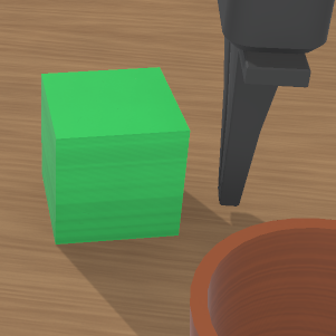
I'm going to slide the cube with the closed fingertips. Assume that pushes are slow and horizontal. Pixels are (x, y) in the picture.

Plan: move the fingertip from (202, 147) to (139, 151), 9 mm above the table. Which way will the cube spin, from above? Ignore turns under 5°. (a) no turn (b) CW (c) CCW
c
